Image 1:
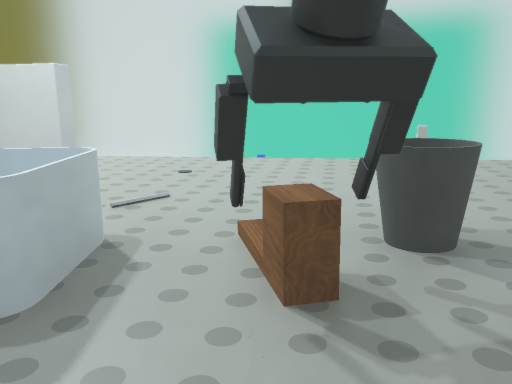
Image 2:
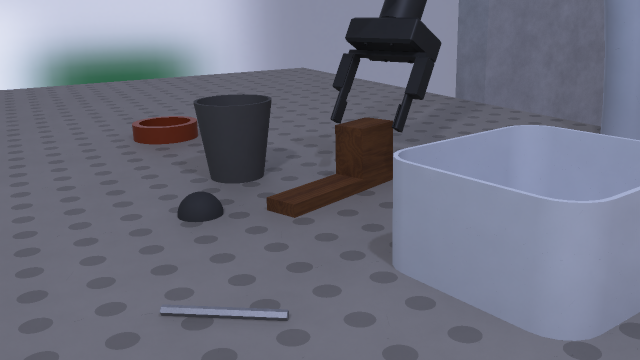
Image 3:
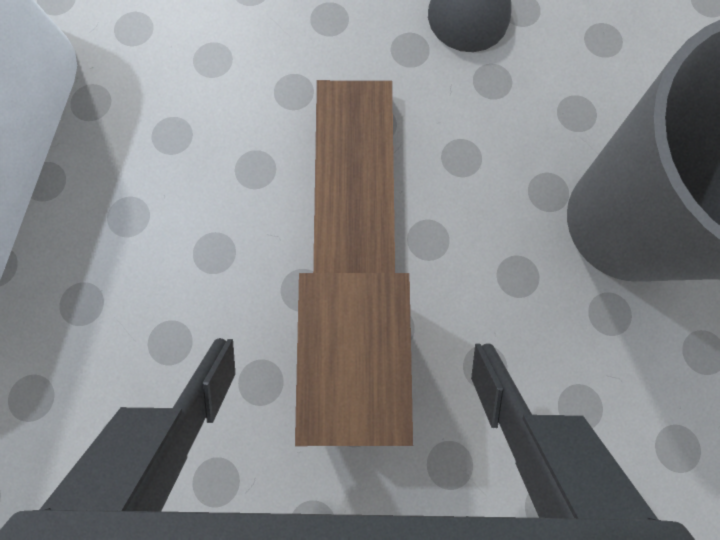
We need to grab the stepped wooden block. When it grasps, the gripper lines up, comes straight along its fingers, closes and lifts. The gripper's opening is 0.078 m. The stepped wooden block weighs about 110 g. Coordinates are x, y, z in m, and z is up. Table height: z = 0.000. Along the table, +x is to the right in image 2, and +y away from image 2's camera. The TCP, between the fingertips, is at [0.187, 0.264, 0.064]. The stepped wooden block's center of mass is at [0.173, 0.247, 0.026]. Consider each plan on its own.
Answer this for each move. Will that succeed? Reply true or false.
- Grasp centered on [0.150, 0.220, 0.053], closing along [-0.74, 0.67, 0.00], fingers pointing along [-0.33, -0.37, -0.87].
false
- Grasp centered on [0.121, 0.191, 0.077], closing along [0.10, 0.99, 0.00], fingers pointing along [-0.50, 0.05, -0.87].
false
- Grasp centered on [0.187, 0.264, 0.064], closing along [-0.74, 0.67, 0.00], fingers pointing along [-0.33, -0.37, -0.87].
true
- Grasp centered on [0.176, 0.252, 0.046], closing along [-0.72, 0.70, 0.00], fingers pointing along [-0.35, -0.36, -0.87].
true
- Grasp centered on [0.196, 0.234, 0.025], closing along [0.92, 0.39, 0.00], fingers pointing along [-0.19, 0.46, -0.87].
false
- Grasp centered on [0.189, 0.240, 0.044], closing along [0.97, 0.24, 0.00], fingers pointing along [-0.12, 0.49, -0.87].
false
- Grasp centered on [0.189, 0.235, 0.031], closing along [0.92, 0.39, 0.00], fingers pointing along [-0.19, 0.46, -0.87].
false
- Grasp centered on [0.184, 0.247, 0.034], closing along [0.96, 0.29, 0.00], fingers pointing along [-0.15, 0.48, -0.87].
false
